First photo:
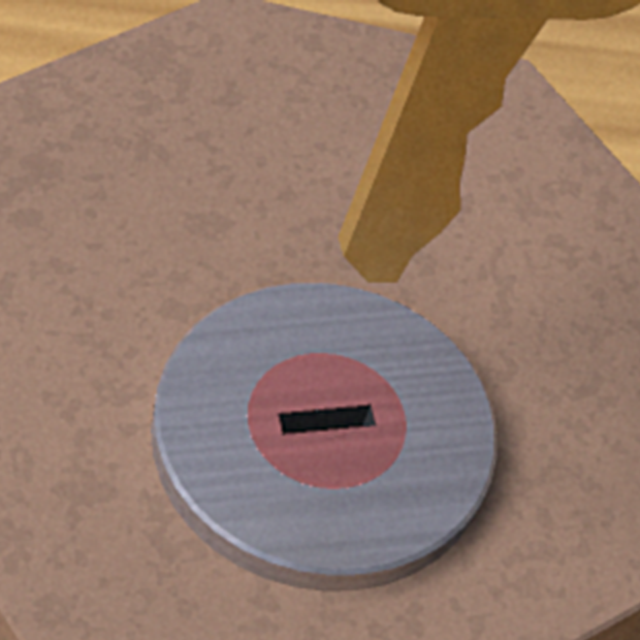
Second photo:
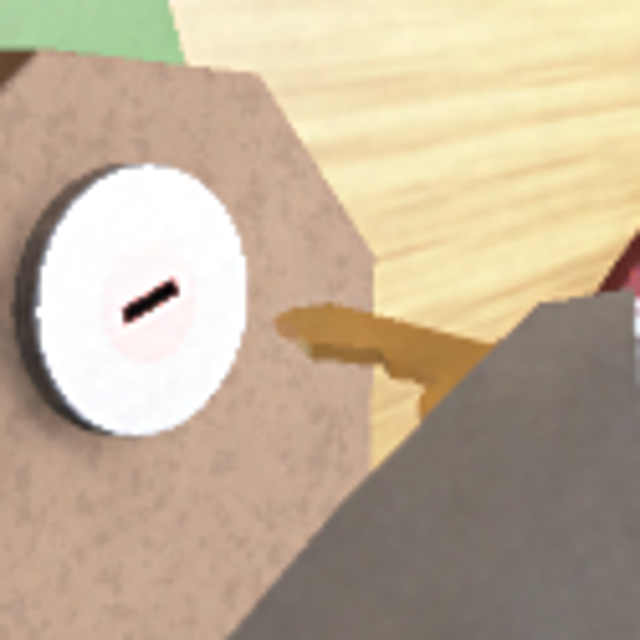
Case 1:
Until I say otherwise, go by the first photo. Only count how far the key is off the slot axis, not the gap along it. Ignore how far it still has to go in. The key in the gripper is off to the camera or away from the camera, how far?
Away from the camera, 1.0 mm.
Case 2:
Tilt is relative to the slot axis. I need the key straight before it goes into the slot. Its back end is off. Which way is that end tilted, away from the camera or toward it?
Away from the camera.
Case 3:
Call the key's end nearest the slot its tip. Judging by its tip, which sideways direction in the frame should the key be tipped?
Right
